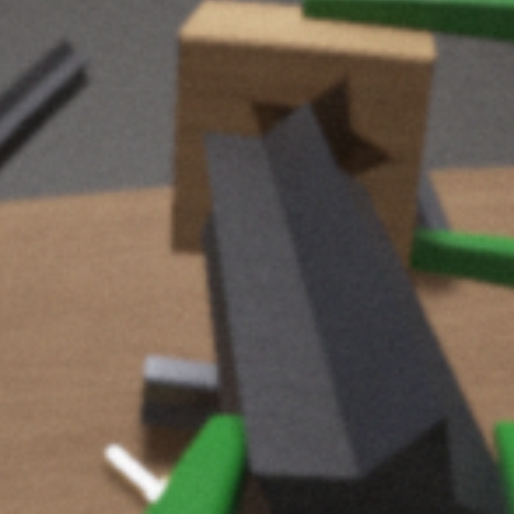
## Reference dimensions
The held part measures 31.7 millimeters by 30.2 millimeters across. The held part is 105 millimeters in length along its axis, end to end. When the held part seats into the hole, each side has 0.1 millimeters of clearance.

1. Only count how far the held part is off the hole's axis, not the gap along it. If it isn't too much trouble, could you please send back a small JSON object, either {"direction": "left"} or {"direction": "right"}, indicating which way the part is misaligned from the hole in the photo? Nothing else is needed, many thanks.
{"direction": "left"}

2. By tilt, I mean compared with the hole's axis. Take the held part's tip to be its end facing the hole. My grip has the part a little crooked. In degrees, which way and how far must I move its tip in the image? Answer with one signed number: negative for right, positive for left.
-11°
